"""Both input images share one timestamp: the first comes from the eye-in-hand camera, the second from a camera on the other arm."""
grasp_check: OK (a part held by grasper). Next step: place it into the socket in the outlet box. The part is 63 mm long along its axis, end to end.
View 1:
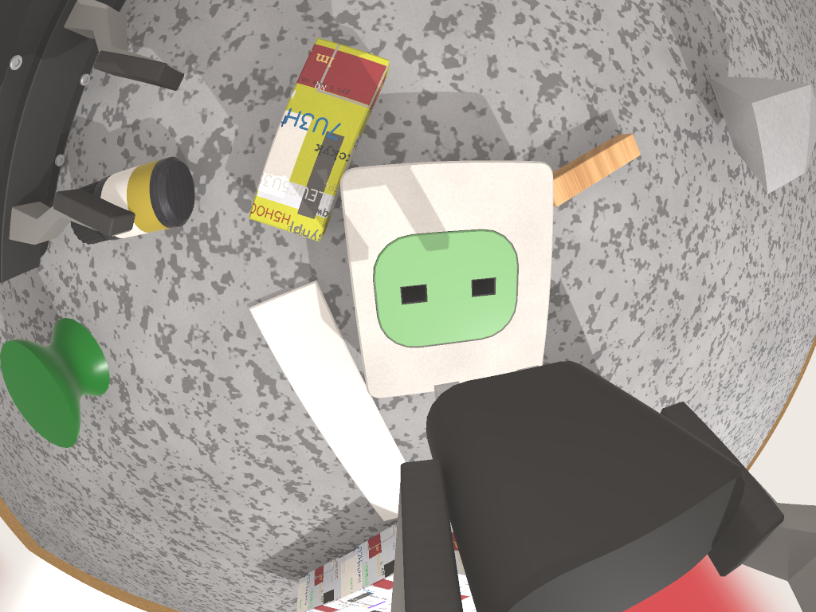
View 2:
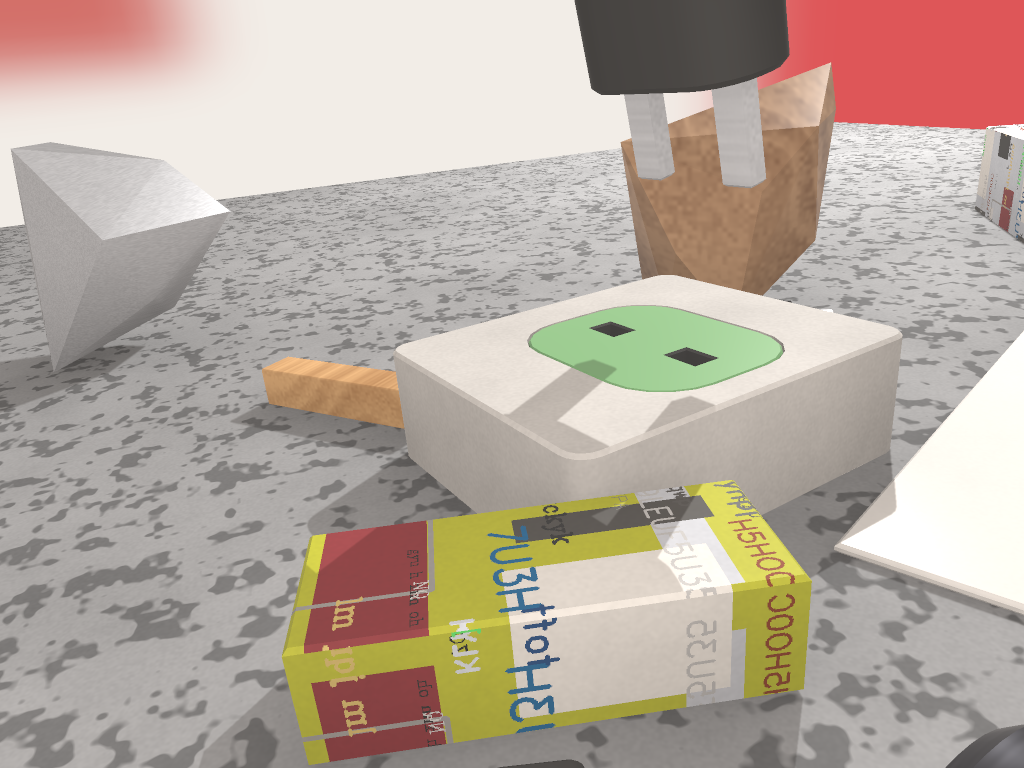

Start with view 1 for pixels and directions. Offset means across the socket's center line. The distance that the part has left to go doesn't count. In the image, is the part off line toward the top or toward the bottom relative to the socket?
Toward the bottom
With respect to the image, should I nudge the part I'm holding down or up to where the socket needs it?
up
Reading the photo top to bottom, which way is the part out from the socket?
Toward the bottom
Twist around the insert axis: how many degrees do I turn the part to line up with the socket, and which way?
2°, clockwise
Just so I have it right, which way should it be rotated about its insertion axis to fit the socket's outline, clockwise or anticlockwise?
Clockwise
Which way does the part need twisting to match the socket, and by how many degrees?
Clockwise, 2°
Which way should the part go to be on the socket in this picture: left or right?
left
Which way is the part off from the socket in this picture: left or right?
right
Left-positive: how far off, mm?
-5 mm
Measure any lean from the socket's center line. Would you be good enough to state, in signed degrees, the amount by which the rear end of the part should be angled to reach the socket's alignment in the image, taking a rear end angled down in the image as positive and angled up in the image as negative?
+11°
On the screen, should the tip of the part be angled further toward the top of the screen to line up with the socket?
Yes
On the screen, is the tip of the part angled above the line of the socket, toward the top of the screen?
No
